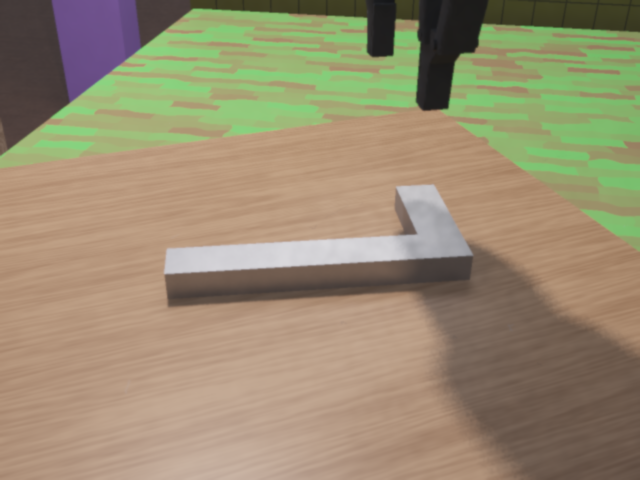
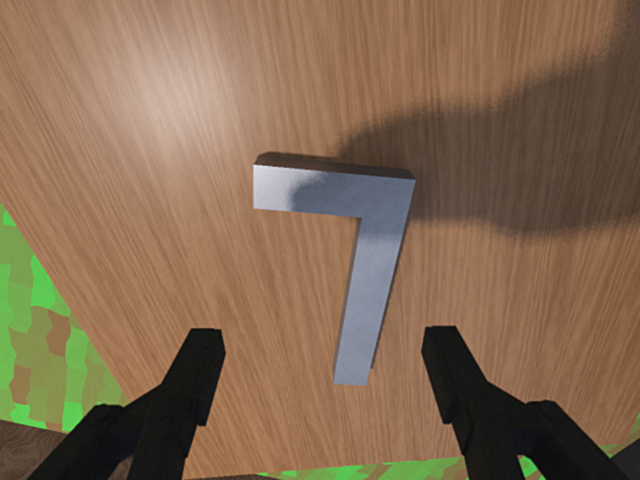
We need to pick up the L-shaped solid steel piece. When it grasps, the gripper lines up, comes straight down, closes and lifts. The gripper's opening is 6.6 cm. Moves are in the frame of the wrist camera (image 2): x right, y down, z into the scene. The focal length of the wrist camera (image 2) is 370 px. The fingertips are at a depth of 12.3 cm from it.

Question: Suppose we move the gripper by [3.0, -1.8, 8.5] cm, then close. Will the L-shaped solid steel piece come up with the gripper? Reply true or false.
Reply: true

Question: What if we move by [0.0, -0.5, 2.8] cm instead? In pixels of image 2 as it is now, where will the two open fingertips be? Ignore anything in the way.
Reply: [241, 309] and [403, 308]

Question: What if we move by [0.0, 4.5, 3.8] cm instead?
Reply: [247, 418] and [398, 417]

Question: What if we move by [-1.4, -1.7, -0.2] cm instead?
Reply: [178, 291] and [379, 288]

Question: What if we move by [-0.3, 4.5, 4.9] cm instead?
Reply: [244, 408] and [386, 406]

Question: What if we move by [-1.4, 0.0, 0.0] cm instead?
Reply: [181, 340] and [379, 338]

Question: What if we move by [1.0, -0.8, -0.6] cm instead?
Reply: [251, 319] and [460, 317]

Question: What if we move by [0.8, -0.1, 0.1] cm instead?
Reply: [248, 338] and [445, 336]
